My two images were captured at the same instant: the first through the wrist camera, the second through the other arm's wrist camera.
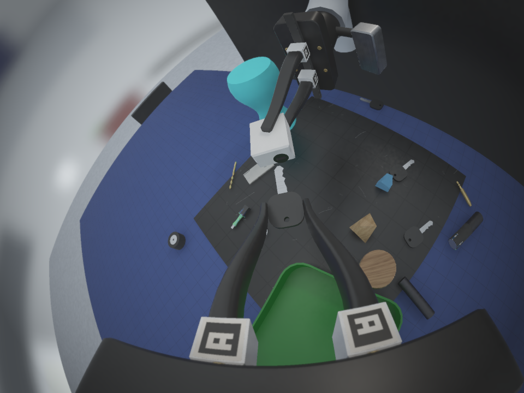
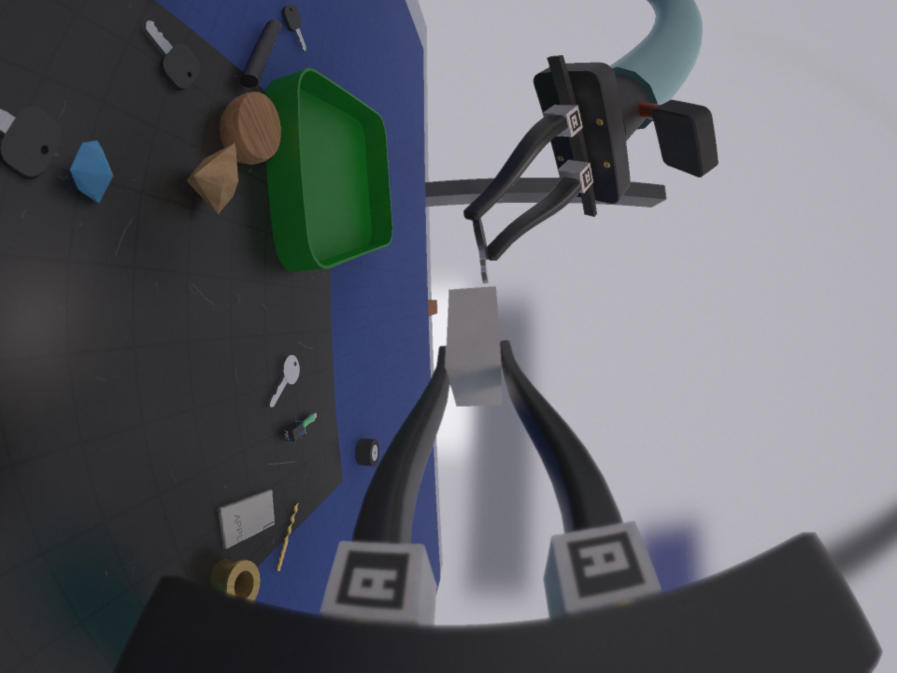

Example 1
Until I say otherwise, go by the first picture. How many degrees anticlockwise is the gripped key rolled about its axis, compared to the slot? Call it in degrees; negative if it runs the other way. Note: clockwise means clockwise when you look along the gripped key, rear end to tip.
-7
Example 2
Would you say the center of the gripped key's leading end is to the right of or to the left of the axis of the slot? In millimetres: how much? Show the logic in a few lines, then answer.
Tip at (278, 166), slot at (281, 158)
Gap along the axis ≈ 14.0 mm
Pushed straight in, it lands at (277, 152)
Its miss has a component of 3.3 px to the left
Scale that way ≈ 1.18 px/mm
Offset = 3.3 / 1.18 = 2.8 mm
So: left, 2.8 mm
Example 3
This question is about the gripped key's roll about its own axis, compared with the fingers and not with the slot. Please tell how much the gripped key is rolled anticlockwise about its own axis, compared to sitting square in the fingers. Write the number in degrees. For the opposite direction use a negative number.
7
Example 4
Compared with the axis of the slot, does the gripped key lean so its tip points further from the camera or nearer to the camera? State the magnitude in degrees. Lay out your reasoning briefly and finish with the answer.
If it were straight, the gripped key would be seen about 57° from end-on
It's seen about 59° from end-on
Its rear end leans 59 - 57 = 2° further from the camera, so its tip points nearer to the camera
So: nearer, 2°
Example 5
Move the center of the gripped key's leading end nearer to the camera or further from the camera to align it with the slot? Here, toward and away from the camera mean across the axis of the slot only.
further
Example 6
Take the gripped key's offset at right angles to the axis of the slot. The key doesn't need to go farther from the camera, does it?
Yes, it does.
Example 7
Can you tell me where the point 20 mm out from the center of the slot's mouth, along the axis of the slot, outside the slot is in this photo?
(283, 178)
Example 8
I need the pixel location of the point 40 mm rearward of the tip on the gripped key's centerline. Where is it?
(286, 214)
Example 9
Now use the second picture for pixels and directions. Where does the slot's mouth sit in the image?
(466, 303)
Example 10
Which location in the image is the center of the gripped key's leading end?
(485, 281)
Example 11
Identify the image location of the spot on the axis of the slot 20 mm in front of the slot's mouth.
(466, 273)
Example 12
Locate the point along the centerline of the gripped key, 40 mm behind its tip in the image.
(479, 230)
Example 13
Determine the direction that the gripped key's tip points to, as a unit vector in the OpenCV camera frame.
[0.01, 0.82, -0.57]
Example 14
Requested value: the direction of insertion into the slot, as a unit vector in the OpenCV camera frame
[-0.03, 0.81, -0.59]
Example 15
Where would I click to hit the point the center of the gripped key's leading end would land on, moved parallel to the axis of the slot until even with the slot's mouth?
(486, 303)
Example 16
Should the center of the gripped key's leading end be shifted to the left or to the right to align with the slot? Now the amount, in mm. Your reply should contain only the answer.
left, 9.0 mm
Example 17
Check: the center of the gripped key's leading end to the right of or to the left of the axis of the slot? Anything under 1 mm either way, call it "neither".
right
